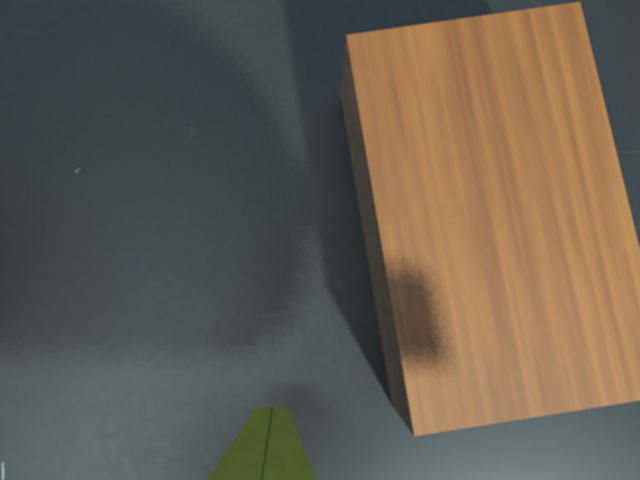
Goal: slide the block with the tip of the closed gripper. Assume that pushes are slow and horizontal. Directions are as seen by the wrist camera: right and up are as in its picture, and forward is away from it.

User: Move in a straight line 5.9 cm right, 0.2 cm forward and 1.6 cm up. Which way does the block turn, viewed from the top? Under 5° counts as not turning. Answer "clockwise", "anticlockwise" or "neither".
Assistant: anticlockwise

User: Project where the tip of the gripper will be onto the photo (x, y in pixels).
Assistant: (544, 335)

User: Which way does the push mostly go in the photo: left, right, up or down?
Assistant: right

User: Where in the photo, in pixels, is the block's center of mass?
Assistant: (479, 218)

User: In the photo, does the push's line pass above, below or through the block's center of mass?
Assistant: Below it

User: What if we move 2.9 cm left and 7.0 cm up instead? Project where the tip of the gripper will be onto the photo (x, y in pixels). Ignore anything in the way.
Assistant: (138, 88)

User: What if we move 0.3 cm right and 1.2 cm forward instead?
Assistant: (288, 395)
